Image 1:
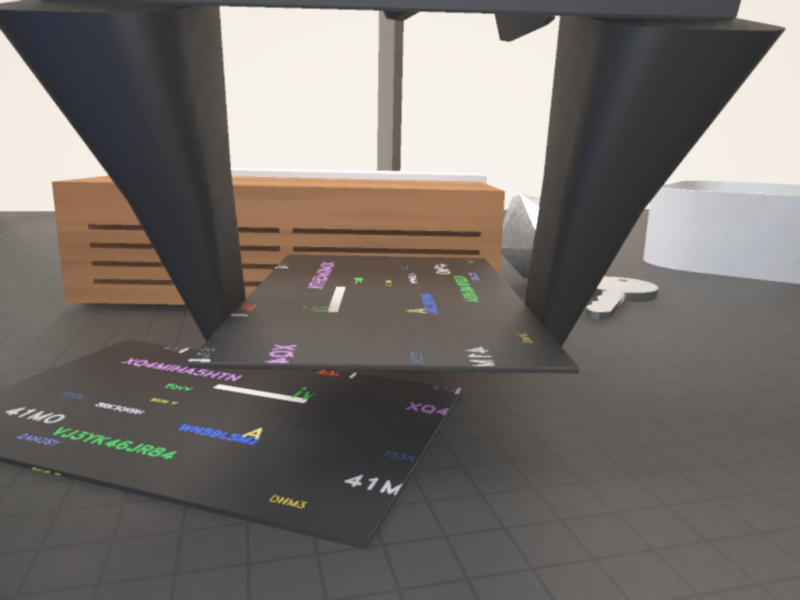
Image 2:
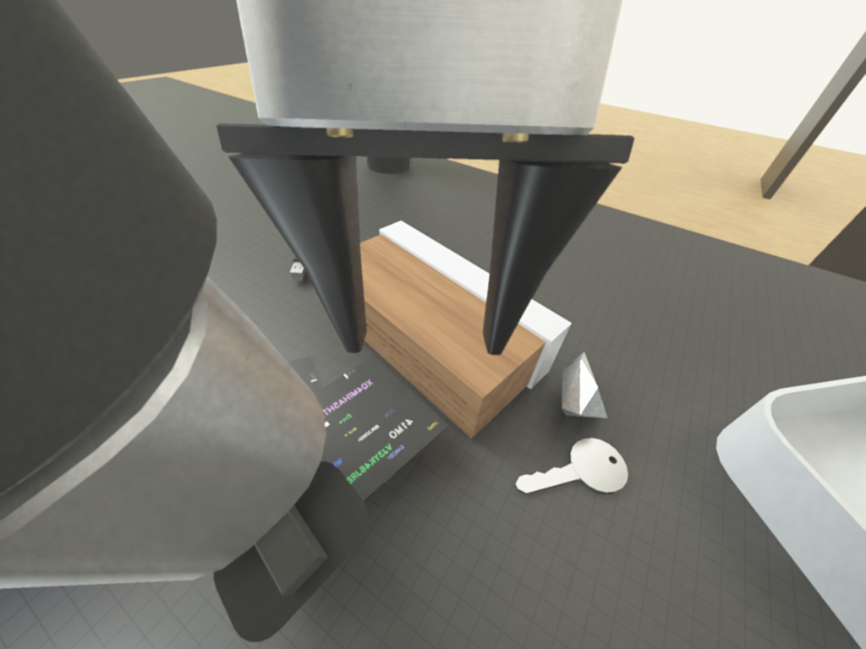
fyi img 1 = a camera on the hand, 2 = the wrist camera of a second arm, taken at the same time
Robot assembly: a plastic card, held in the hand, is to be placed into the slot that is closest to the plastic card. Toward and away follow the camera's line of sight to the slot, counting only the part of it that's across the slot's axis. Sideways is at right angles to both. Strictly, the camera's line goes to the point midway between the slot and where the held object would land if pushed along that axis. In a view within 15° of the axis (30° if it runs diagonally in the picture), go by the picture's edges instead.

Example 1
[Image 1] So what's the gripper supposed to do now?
It's lined up and straight, so slide it straight in.
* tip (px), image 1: [386, 257]
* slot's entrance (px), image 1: [386, 250]
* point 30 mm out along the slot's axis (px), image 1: [386, 271]
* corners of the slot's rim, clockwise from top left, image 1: [295, 246], [477, 249], [477, 255], [295, 251]
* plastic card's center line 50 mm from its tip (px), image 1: [385, 303]
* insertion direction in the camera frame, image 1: [-0.02, -0.24, 0.97]
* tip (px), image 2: [408, 388]
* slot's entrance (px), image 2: [425, 375]
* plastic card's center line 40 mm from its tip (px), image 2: [337, 440]
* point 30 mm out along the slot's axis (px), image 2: [377, 411]
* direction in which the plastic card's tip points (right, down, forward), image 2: [0.72, -0.46, 0.52]
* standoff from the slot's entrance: 11 mm
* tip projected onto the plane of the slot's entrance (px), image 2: [425, 375]
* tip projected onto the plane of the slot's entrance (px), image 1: [386, 250]
